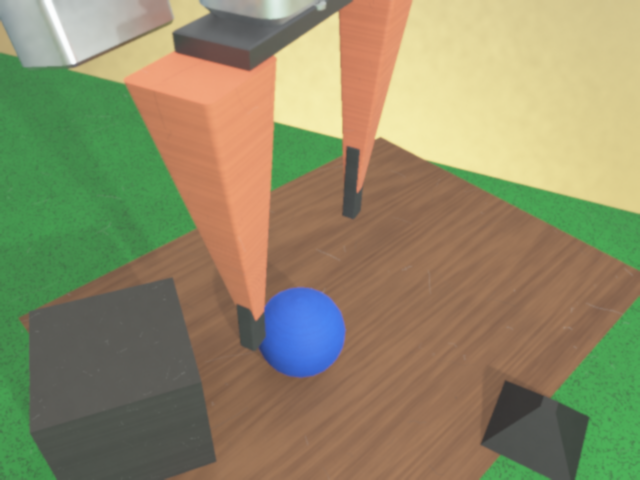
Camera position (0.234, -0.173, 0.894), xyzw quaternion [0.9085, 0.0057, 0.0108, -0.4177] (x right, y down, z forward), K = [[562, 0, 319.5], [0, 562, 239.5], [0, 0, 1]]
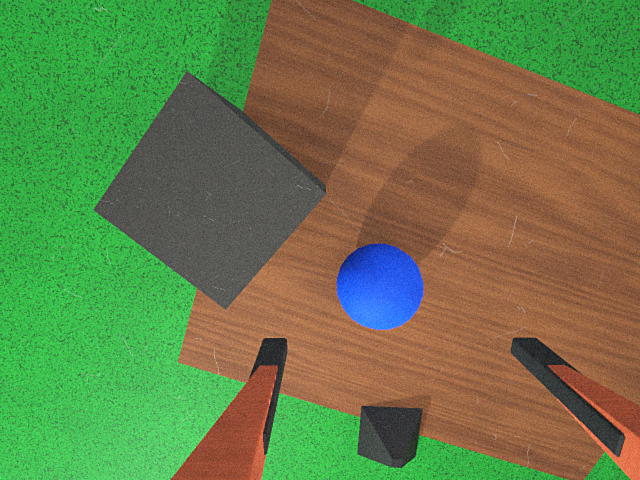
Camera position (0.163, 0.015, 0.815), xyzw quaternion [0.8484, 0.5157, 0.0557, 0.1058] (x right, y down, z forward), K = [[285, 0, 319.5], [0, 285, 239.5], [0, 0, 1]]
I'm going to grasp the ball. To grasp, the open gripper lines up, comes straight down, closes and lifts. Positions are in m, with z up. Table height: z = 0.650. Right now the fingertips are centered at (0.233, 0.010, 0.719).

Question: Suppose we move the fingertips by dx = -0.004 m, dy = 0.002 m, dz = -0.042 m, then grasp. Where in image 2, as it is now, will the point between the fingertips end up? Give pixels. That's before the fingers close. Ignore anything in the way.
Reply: (377, 288)

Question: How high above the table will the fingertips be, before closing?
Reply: 0.027 m

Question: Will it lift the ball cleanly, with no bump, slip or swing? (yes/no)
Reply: yes

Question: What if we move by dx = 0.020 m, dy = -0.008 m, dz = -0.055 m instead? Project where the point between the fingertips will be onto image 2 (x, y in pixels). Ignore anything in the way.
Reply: (376, 321)

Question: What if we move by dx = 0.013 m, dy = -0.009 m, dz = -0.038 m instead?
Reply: (374, 327)

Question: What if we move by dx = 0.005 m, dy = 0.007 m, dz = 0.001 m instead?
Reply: (421, 351)

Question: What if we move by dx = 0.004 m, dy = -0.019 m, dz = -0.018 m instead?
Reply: (352, 346)

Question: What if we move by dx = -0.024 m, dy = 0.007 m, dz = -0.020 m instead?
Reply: (379, 267)

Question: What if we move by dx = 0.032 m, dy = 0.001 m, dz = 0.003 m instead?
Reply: (435, 414)
